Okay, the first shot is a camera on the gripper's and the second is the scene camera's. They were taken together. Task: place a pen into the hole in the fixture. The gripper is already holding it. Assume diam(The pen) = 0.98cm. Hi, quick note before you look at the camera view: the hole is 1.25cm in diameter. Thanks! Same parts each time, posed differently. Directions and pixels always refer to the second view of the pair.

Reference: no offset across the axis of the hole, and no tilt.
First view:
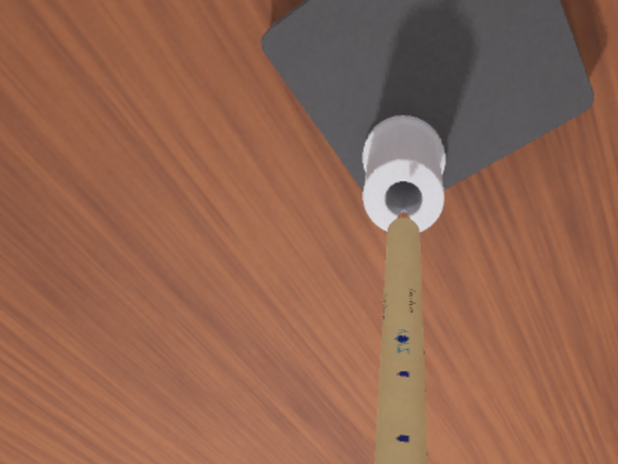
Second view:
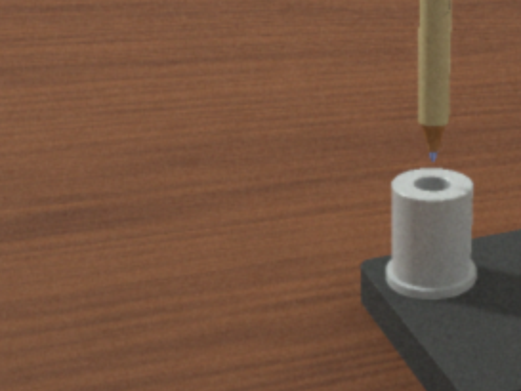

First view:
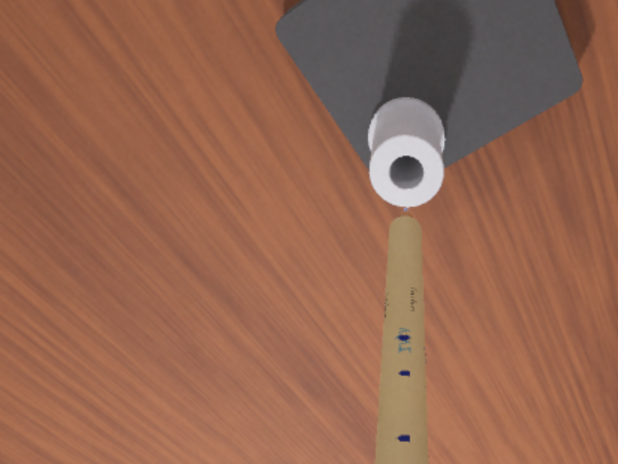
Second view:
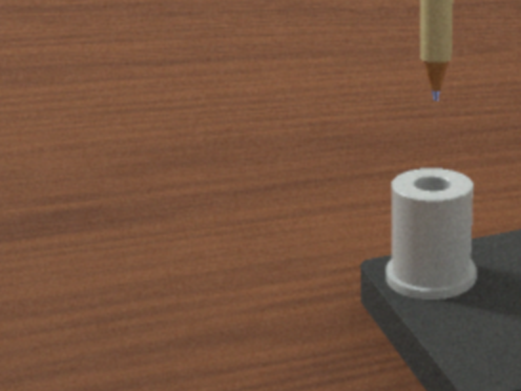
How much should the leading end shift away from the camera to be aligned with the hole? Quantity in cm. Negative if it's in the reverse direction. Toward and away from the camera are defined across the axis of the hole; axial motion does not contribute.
-0.02
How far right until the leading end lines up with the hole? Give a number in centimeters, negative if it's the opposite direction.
-0.05
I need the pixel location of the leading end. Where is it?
(435, 100)

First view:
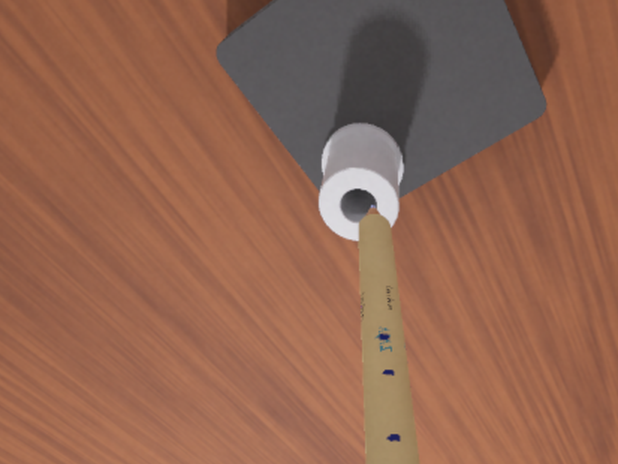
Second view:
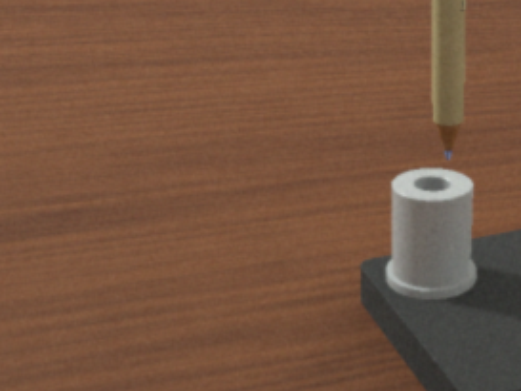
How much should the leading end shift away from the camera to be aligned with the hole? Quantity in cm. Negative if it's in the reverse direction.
0.59
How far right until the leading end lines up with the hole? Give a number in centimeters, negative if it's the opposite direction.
-0.49
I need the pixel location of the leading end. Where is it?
(448, 159)

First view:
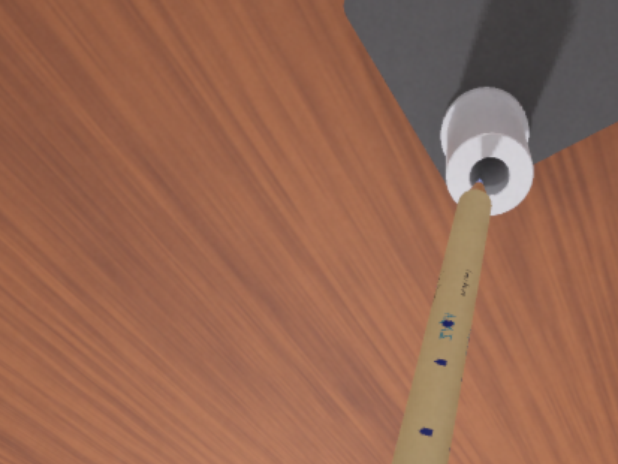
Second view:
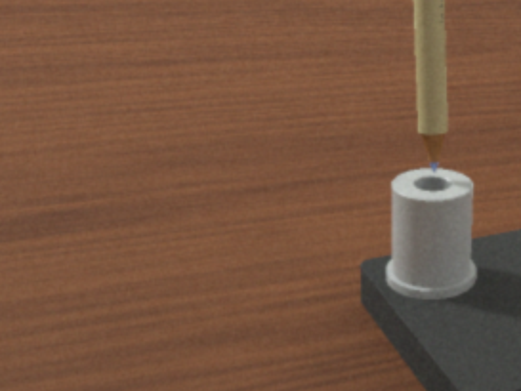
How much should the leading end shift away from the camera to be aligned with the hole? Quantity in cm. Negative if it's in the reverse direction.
-0.31
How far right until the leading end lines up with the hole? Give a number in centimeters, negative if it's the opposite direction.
-0.04
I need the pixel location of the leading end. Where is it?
(434, 172)
